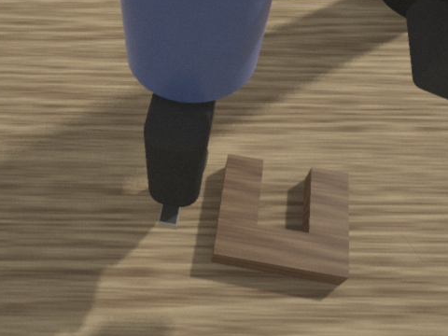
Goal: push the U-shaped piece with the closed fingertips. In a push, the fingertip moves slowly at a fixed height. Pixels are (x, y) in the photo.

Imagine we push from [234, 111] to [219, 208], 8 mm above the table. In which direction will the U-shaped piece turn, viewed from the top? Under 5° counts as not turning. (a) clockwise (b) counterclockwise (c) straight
b
